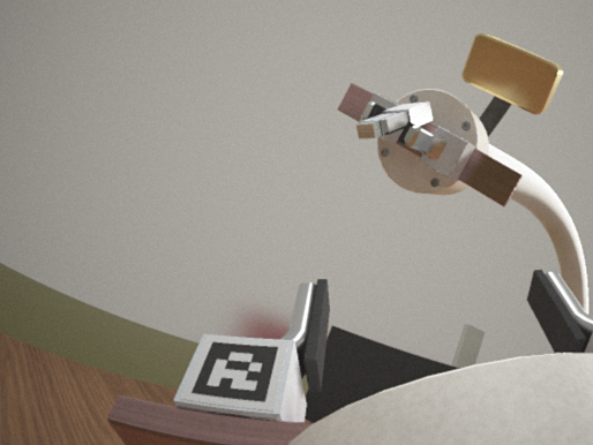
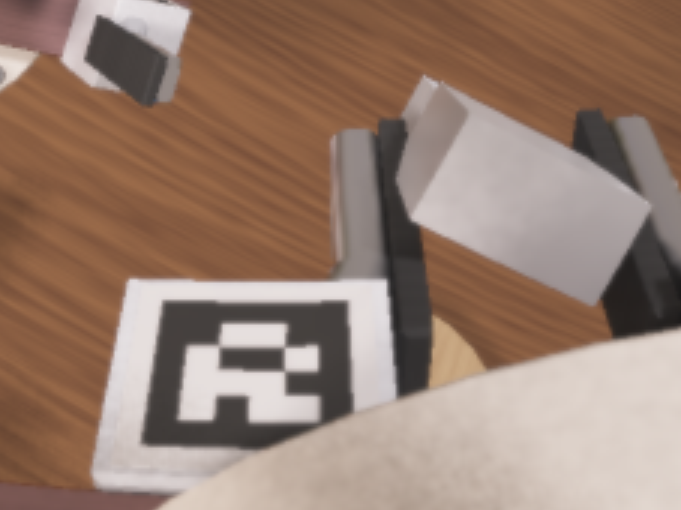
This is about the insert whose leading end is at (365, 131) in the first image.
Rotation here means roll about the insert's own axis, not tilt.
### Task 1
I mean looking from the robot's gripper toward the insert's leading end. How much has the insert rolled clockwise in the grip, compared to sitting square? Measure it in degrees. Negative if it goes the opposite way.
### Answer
29.6
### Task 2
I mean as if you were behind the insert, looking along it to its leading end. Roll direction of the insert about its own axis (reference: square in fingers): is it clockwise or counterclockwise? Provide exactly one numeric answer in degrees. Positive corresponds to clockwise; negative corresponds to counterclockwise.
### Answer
29.6
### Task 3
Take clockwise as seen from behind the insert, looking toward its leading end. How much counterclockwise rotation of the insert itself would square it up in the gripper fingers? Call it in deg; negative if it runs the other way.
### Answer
29.6
